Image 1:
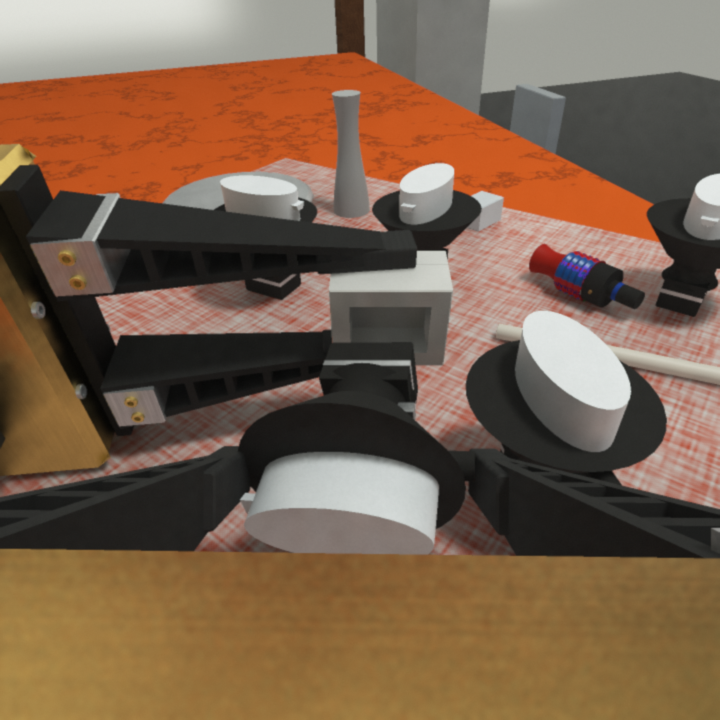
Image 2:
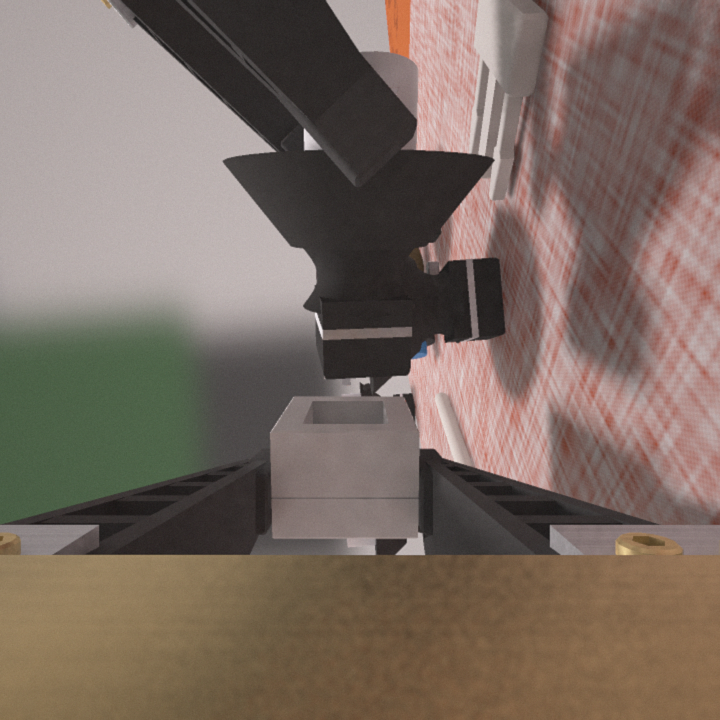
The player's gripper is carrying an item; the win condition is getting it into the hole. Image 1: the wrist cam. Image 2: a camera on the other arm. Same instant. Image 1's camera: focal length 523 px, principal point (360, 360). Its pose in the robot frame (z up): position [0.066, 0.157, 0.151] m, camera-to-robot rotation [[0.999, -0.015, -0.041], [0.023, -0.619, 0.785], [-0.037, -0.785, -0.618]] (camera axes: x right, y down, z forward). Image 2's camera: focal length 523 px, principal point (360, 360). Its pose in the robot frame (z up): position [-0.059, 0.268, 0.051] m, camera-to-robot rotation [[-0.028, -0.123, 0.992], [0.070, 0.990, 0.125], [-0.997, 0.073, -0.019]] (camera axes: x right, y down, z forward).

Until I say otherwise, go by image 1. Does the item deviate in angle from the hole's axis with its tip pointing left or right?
Right
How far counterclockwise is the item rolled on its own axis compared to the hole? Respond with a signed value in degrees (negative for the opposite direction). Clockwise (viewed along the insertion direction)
8
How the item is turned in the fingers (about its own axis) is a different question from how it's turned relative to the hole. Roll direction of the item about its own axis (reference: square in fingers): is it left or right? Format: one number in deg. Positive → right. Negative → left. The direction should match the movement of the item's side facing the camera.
-8
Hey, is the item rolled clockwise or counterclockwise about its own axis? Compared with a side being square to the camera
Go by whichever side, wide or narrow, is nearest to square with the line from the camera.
Counterclockwise
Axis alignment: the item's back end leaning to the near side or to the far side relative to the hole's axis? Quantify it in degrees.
Near side, 1°
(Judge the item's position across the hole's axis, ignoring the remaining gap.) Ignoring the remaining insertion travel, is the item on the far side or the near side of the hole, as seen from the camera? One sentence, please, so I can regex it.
It is on the far side.
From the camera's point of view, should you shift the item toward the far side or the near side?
The near side
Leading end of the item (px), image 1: (375, 364)
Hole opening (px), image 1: (389, 330)
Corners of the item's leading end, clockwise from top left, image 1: (333, 342), (411, 342), (416, 385), (343, 384)
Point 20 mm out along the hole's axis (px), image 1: (390, 373)
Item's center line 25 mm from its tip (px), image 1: (361, 424)
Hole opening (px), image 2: (347, 411)
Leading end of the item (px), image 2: (359, 362)
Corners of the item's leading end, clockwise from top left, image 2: (318, 350), (386, 347), (407, 375), (325, 379)
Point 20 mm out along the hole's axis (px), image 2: (346, 330)
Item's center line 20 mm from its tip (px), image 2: (358, 276)
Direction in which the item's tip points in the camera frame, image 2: [0.00, 0.96, 0.28]
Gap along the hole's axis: 12.8 mm
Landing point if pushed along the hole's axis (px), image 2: (359, 415)
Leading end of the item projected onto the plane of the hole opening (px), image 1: (375, 337)
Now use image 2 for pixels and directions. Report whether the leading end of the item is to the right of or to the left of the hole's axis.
Right
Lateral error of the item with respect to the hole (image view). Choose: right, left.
Right
